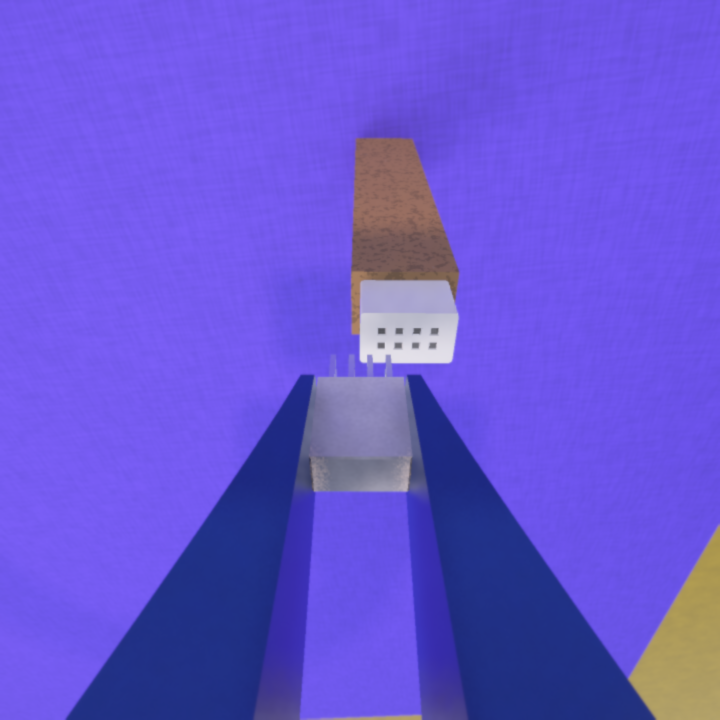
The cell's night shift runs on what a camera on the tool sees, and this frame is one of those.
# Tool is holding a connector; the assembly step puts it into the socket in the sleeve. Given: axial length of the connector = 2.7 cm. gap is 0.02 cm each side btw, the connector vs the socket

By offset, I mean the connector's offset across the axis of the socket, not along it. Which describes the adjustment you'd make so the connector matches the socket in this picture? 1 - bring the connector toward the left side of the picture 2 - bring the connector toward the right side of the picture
2

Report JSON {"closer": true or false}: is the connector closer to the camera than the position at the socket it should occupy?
{"closer": false}

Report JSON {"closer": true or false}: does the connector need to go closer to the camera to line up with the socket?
{"closer": true}

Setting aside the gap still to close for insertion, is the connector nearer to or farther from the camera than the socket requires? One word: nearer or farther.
farther
